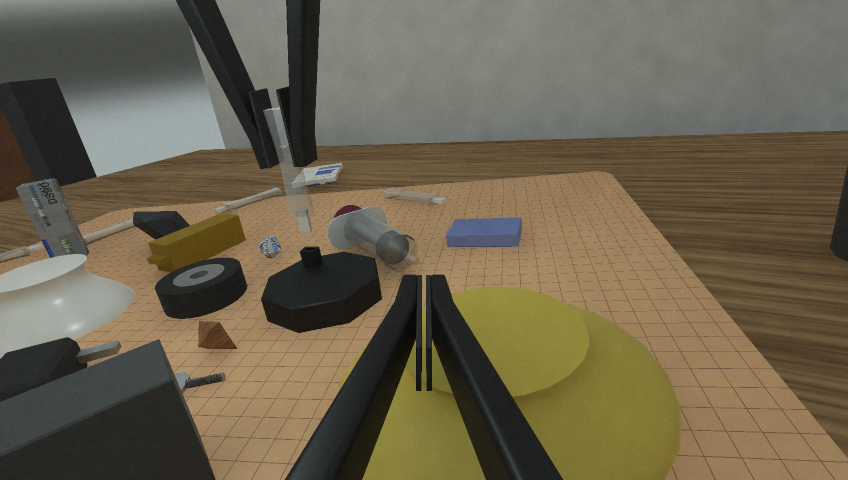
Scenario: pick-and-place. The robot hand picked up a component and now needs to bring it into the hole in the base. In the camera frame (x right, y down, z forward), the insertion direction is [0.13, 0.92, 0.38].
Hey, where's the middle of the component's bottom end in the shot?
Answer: (306, 231)
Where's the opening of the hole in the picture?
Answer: (309, 248)
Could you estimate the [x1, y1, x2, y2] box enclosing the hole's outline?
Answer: [302, 247, 315, 250]
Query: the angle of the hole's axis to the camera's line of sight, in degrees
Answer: 69 deg
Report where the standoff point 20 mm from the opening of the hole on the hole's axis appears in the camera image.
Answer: (301, 217)
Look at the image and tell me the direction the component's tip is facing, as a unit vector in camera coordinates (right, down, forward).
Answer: [0.11, 0.90, 0.41]
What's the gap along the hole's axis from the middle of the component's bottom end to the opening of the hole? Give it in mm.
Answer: 10.5 mm
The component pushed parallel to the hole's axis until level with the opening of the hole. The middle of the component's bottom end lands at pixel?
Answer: (310, 247)
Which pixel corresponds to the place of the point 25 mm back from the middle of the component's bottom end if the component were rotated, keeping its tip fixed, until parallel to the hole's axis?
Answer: (296, 191)
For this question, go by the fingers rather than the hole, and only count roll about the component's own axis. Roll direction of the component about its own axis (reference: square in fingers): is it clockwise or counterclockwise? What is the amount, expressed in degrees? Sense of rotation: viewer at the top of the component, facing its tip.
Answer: Hard to tell from this view: probably between 15 deg clockwise and 27 deg counterclockwise. I'd look again from closer, or from another side.
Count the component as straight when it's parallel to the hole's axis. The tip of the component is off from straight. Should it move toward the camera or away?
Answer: toward
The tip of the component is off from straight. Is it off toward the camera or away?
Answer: away
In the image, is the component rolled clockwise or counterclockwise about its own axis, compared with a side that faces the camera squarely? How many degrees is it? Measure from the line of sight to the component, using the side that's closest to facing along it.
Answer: Unclear from this view: probably between 55 deg clockwise and 13 deg clockwise. I'd look again from closer, or from another side.
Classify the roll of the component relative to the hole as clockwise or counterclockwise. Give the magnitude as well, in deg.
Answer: Can't tell exactly from this view: probably between 28 deg clockwise and 14 deg counterclockwise. A closer look or another angle would help.
